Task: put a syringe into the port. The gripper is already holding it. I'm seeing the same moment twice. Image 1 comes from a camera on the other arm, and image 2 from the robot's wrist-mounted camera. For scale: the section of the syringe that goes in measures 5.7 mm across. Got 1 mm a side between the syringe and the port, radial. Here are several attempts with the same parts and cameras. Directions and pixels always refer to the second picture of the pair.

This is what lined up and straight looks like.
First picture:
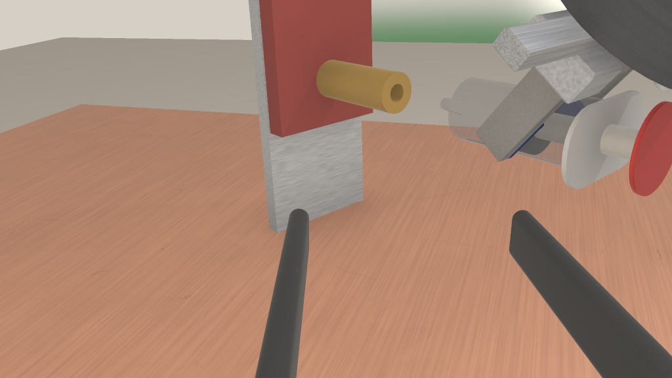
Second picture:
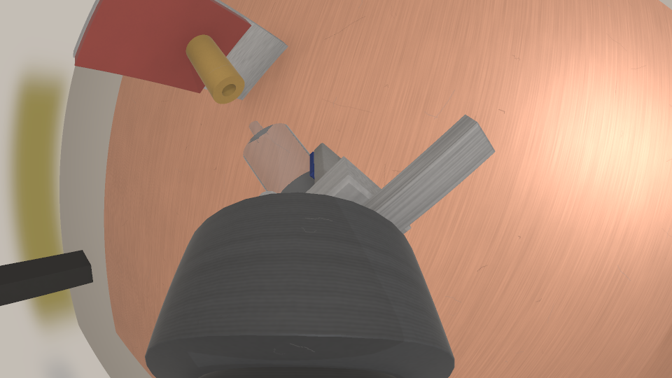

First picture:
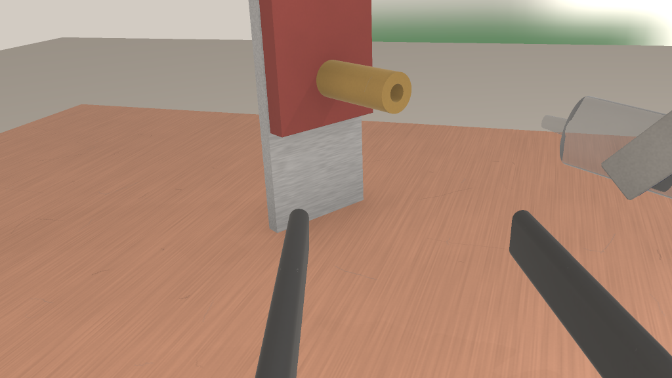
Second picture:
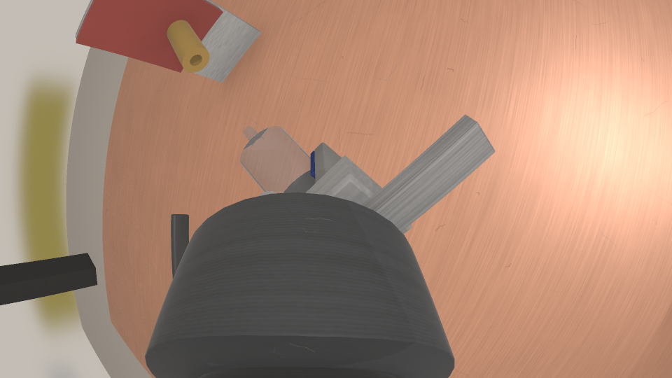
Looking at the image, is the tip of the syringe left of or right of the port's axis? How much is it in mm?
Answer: Right, 2.7 mm
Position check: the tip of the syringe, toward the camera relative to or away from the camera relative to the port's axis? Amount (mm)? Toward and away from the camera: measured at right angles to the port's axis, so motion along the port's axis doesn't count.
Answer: Toward, 1.7 mm
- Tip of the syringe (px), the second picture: [247, 129]
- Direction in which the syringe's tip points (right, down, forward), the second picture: [-0.68, -0.71, 0.19]

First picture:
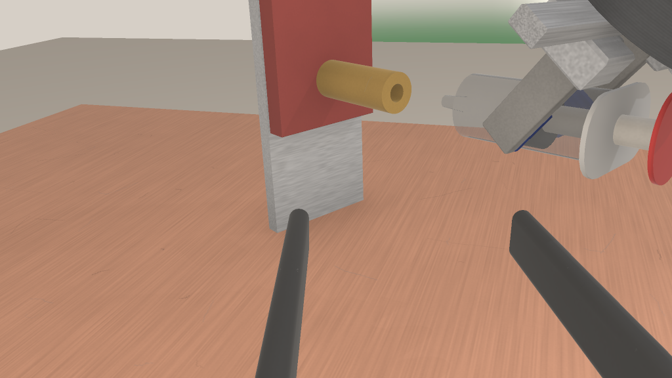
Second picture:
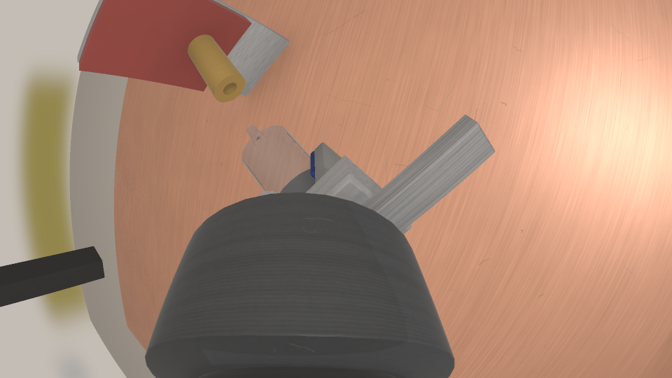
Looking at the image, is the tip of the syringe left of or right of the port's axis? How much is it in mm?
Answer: Left, 2.9 mm
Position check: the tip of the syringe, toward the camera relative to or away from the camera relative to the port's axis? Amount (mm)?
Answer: Toward, 0.4 mm
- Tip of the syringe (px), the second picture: [250, 129]
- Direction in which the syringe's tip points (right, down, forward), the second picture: [-0.64, -0.72, 0.25]

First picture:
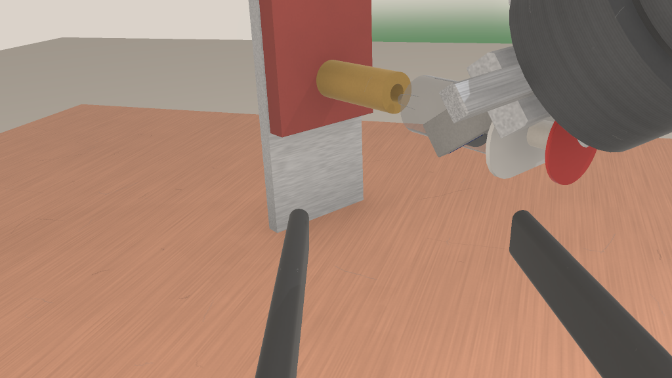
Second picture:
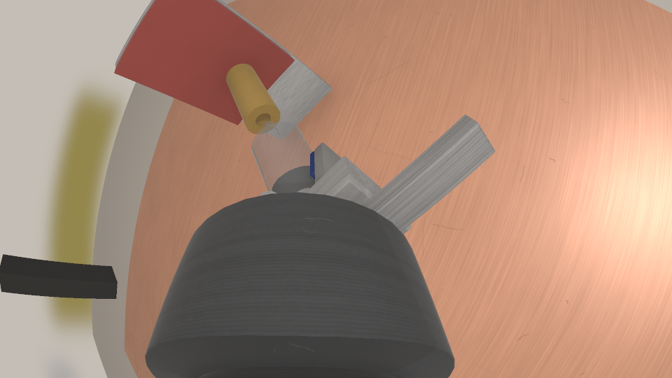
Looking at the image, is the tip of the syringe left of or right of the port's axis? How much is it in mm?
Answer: Right, 1.0 mm
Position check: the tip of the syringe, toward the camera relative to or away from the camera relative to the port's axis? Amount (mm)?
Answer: Away, 1.9 mm
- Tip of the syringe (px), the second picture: [268, 124]
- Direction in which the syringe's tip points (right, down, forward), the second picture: [-0.45, -0.78, 0.44]

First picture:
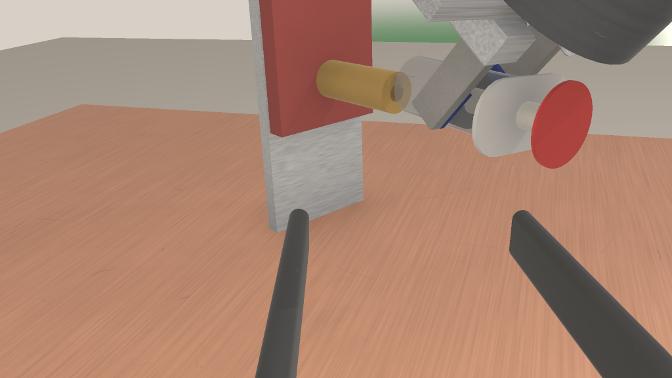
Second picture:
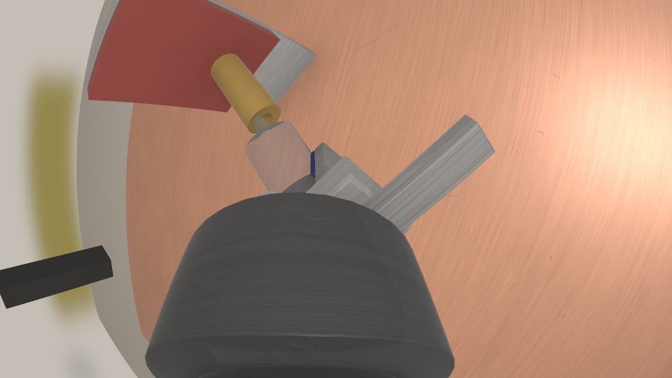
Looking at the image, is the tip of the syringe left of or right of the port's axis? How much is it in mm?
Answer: Left, 2.6 mm
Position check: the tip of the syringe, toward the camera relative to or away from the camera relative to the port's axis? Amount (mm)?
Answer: Toward, 5.0 mm
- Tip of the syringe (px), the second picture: [256, 118]
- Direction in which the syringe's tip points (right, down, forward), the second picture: [-0.55, -0.82, 0.15]
